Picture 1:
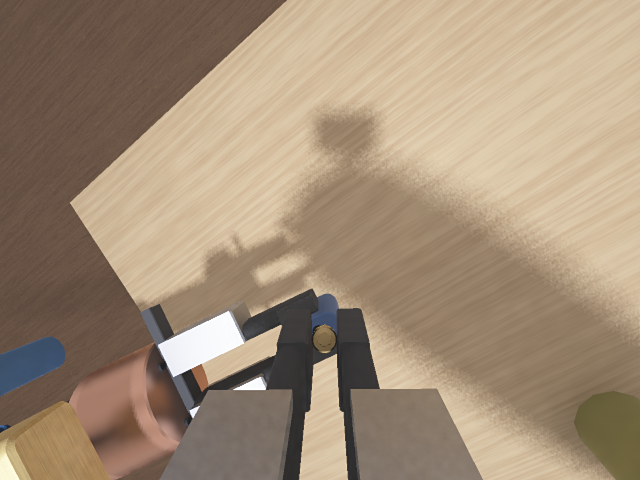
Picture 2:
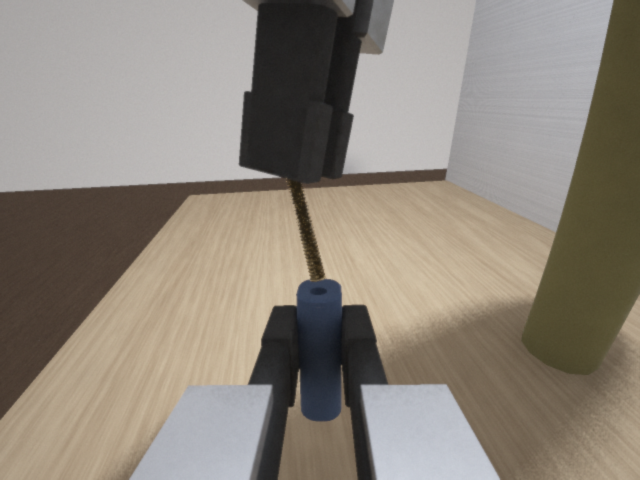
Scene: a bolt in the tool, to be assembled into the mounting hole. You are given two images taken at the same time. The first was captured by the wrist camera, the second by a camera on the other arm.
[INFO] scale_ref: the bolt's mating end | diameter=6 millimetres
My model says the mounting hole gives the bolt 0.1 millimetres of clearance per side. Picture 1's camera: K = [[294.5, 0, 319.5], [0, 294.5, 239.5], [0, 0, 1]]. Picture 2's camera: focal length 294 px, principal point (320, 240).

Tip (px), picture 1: (324, 330)
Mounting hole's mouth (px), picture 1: (318, 331)
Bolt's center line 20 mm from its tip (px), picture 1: (324, 333)
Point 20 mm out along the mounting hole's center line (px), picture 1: (317, 345)
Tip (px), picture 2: (318, 279)
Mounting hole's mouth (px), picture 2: (318, 291)
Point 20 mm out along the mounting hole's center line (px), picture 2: (317, 236)
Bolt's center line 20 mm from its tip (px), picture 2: (305, 225)
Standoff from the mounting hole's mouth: 3.2 mm
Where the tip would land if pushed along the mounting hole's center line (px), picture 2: (318, 287)
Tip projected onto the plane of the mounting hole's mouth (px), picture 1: (324, 328)
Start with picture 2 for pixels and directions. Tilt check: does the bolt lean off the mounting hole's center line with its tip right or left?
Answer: Right
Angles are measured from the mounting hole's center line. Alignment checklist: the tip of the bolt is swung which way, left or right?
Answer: right
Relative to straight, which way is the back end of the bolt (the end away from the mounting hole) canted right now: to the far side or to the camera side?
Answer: Far side
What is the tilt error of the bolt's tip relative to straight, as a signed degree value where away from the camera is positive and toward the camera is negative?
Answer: -6.8°
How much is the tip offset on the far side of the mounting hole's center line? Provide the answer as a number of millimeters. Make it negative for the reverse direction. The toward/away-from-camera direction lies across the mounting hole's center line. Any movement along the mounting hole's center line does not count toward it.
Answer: 3.2
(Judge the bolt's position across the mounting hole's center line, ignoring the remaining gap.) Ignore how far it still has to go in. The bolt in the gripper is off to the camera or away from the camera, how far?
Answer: Away from the camera, 3.2 mm.
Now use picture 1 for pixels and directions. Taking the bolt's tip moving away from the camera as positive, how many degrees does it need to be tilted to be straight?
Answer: -13.9°
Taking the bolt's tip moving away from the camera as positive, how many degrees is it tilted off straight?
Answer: 13.9°
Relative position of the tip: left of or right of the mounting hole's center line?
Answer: Right
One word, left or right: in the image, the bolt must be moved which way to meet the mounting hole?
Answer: left
